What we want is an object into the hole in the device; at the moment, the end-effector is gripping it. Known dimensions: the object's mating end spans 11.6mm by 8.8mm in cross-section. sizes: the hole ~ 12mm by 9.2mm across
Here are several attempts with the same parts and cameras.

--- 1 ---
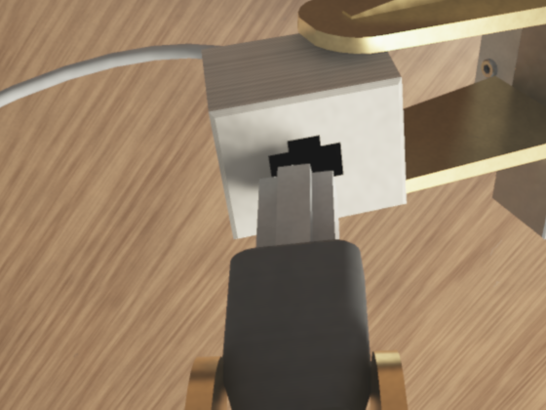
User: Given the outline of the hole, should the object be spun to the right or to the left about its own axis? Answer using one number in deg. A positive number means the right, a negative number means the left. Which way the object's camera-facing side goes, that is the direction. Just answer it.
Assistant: 4
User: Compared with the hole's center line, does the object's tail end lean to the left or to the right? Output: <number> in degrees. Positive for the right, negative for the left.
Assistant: -12
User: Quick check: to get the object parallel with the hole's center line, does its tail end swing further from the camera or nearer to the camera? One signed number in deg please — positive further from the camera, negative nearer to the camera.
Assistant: -9
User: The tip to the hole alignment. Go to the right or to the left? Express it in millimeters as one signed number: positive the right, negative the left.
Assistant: 2.1
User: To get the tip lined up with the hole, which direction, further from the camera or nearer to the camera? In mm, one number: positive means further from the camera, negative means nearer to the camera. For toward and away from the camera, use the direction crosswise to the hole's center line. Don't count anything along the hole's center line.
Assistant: -0.5
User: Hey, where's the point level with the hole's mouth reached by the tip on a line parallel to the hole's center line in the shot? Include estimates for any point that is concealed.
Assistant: (295, 171)
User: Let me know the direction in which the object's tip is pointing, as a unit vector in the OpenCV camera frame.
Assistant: [-0.06, -0.66, 0.75]
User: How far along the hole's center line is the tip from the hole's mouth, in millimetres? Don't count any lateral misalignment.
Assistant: 4.0 mm

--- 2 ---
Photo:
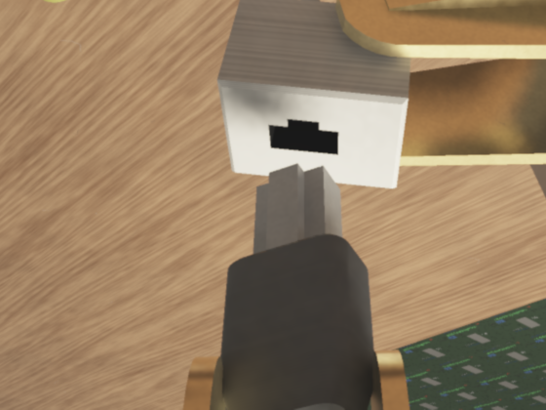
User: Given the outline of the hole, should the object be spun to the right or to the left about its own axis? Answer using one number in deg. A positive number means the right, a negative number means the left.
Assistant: 25
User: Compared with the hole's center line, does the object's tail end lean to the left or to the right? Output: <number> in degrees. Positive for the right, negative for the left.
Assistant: 8
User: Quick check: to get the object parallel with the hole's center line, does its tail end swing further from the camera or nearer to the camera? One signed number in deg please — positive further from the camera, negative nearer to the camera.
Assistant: 8
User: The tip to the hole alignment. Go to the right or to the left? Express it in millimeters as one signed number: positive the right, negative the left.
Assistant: -0.5
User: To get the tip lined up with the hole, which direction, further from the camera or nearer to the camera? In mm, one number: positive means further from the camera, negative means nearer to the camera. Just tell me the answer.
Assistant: 2.9
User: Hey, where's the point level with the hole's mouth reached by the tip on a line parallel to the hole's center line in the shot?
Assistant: (308, 131)
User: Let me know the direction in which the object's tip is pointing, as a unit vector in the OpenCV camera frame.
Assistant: [-0.06, -0.66, 0.75]
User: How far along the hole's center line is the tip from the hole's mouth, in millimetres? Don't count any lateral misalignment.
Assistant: 11.0 mm

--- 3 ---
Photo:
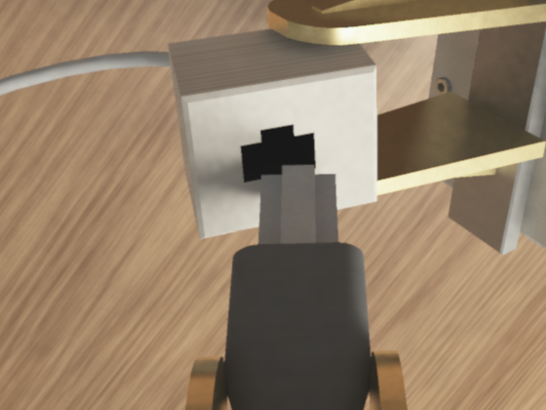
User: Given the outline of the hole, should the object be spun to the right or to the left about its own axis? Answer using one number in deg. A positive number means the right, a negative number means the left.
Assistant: 0
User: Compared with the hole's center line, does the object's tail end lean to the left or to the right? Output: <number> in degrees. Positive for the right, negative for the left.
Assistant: -18
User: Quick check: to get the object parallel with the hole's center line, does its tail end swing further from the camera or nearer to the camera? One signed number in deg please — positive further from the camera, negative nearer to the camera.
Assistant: -11
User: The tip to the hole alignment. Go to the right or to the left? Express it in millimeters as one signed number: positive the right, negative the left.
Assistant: -1.0
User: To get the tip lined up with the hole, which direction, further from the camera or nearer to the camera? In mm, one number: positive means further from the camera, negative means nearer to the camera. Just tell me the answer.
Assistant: -4.6
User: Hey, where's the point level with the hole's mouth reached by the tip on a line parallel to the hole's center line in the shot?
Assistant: (294, 176)
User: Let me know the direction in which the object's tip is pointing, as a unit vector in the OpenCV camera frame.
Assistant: [-0.06, -0.66, 0.75]
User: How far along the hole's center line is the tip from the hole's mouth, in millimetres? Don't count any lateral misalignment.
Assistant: 3.1 mm

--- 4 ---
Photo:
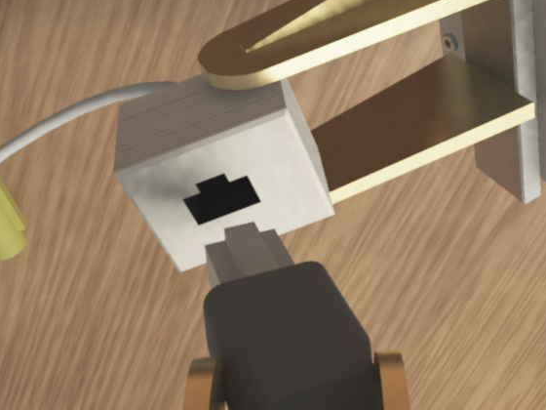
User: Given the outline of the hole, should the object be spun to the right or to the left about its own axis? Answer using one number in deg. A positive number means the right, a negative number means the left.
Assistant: -20
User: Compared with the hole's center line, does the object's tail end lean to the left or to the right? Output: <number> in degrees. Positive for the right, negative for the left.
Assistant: 11
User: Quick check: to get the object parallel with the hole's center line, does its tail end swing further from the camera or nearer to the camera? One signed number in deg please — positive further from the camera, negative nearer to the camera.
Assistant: 12
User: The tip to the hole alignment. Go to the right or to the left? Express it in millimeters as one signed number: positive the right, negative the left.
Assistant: -2.2
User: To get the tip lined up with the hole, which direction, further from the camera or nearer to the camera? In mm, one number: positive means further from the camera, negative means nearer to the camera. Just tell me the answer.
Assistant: -1.2
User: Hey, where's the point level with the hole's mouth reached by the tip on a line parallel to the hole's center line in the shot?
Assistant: (235, 204)
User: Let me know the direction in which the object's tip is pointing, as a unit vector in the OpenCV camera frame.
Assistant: [-0.38, -0.31, 0.87]
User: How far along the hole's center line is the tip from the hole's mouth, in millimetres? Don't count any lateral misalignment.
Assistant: 11.7 mm

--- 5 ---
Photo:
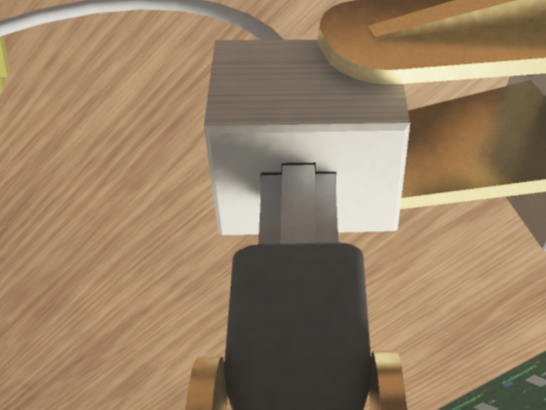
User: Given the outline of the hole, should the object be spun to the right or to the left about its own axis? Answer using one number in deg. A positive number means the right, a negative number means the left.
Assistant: 0
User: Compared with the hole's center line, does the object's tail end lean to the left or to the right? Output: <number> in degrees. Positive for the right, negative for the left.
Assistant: 0
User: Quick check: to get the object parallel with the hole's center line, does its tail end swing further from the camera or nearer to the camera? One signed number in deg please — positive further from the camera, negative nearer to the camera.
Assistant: 0
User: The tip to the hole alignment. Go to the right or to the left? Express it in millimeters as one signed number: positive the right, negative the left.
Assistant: 0.0
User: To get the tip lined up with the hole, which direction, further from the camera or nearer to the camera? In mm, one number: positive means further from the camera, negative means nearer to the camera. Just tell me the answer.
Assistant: 0.0
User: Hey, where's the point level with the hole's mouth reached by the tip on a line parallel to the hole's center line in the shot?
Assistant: (298, 186)
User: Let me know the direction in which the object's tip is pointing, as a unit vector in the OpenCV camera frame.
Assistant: [-0.06, -0.66, 0.75]
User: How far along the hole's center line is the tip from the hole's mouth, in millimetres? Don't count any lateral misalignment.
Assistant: 0.2 mm

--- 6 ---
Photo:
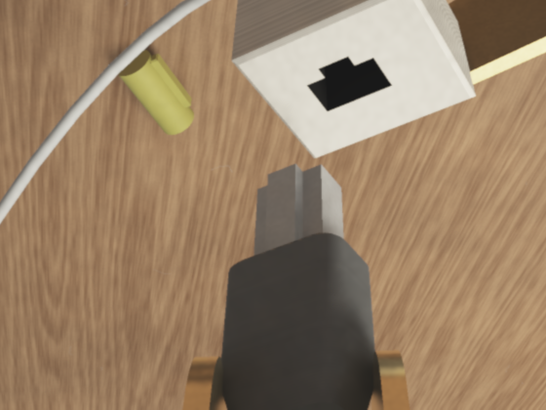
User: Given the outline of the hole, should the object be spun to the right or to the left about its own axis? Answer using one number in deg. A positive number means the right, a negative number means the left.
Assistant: 0
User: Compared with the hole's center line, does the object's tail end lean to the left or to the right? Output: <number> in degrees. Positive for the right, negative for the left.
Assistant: 0
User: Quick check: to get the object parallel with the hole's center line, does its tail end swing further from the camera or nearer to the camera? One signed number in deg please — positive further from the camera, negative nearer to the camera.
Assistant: 0
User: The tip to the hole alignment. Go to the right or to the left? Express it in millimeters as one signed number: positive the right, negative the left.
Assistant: 8.5
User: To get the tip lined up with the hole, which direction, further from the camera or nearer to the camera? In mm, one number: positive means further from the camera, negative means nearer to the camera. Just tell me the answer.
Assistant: -11.7
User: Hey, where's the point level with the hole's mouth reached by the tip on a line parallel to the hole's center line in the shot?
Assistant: (299, 136)
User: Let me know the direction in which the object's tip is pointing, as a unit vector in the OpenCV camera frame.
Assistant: [-0.05, -0.66, 0.75]
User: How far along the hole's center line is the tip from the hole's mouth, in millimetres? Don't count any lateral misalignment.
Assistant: 10.9 mm
